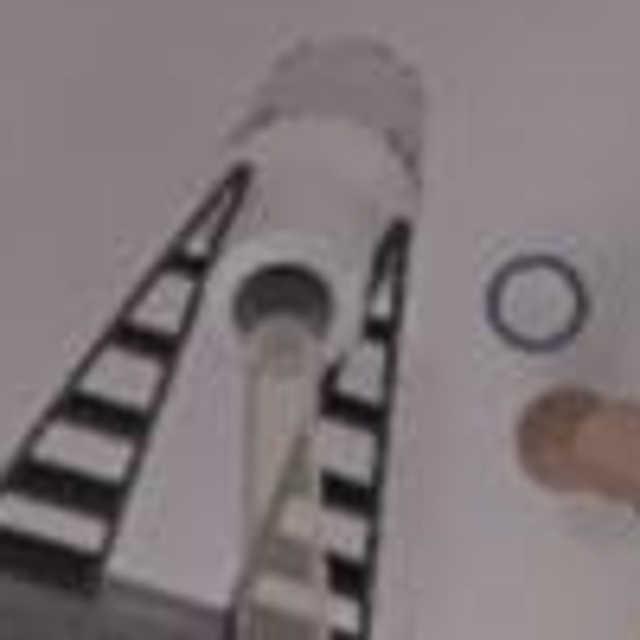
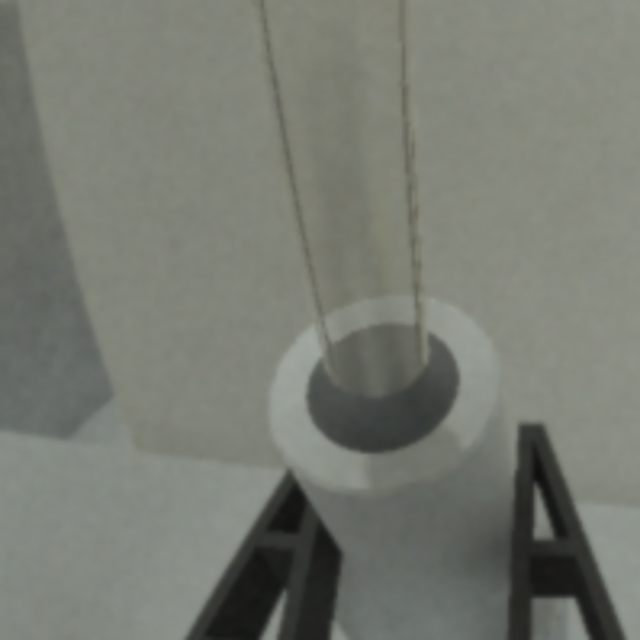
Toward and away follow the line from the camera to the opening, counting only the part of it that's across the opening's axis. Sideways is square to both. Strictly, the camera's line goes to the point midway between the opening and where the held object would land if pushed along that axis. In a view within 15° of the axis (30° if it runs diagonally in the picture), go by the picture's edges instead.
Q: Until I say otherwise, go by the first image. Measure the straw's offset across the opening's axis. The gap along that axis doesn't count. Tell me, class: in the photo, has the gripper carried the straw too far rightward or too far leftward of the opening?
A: It has carried it too far rightward.

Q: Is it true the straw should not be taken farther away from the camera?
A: Yes

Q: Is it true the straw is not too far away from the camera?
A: No

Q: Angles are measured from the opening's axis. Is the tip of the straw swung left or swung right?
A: It's swung left.

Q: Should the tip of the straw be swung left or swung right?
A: It should be swung right.

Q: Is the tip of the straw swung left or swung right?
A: It's swung left.
